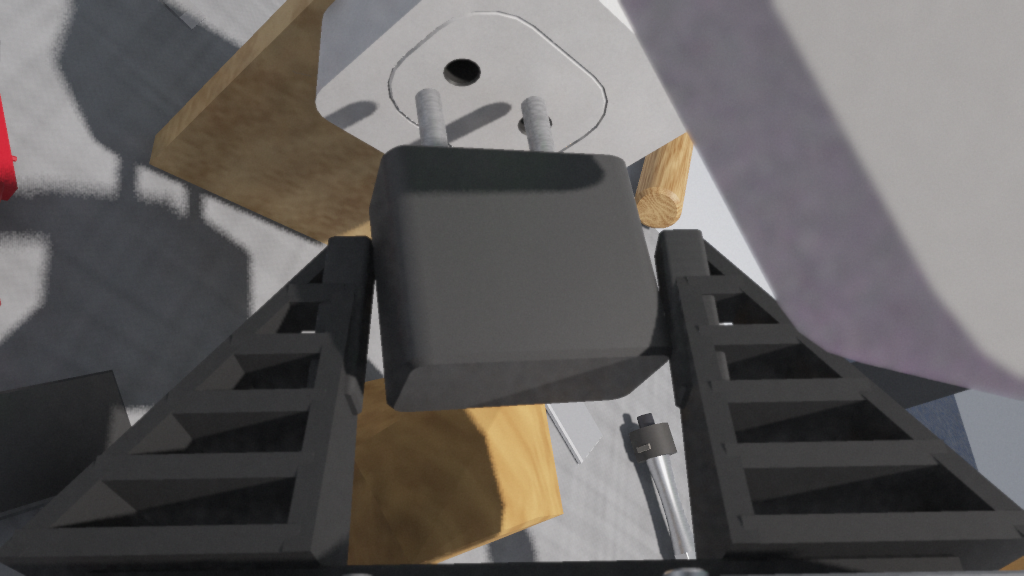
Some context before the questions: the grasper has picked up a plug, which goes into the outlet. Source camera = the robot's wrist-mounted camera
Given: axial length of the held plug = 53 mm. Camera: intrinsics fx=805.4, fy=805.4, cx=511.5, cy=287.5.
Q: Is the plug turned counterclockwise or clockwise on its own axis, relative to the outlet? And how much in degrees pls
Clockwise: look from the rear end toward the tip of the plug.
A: Counterclockwise, 31°
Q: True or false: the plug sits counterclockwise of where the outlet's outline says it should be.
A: True.
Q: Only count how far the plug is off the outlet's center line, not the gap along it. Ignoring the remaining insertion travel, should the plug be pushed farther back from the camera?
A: Yes.
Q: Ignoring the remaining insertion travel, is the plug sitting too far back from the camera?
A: No.
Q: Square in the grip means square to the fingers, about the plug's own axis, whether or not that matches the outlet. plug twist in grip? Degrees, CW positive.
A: +17°
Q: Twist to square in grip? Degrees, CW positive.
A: -17°
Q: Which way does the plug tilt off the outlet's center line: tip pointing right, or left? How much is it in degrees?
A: Left, 5°
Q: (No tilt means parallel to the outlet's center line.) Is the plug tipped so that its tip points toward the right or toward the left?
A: Its tip points toward the left.
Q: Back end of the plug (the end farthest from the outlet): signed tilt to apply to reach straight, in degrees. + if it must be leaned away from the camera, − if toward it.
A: -5°
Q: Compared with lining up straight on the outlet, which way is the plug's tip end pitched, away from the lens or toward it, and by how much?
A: Toward the lens, 5°
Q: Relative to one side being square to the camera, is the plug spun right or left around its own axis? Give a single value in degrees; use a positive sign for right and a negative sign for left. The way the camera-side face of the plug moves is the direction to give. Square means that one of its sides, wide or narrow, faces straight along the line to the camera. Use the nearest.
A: 21
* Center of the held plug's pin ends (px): (481, 98)
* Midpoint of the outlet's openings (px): (500, 99)
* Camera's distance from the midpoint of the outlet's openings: 14.9 cm
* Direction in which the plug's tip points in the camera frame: [-0.15, -0.89, 0.43]
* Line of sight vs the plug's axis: 51°
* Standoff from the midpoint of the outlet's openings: 3.2 mm
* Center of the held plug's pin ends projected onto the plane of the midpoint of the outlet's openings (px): (480, 85)
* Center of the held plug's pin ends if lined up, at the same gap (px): (501, 113)
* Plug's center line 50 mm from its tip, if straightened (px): (497, 357)
